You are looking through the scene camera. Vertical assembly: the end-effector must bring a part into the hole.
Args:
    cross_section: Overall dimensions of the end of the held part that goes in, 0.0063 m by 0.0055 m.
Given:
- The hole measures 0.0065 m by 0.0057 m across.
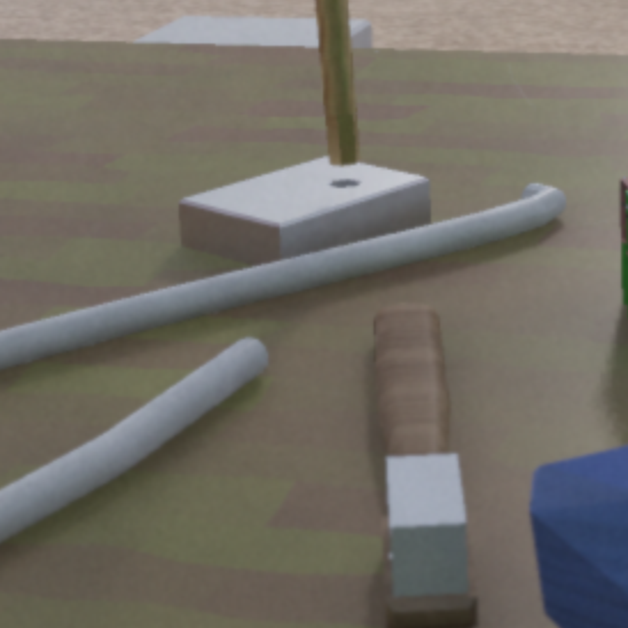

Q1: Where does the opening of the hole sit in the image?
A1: (344, 183)

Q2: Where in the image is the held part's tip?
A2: (345, 163)

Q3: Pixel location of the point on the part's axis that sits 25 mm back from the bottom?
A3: (334, 35)

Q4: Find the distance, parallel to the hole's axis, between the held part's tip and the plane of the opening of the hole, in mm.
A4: 6 mm

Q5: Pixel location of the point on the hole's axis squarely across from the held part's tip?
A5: (343, 154)

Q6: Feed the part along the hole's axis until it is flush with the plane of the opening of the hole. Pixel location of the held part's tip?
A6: (346, 192)

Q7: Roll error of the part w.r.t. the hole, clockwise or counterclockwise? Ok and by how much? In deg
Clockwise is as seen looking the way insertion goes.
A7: Hard to tell from this view: somewhere between 3.0° clockwise and 30.0° counterclockwise. A closer look or another angle would help.

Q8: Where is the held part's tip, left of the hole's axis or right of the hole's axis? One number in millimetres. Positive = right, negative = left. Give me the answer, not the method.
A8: 0

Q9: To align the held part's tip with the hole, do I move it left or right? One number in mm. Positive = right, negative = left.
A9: 0

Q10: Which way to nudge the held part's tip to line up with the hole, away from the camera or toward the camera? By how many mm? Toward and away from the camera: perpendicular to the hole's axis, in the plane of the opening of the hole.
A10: away, 7 mm

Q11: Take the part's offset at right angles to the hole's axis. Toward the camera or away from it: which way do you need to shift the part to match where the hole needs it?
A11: Away
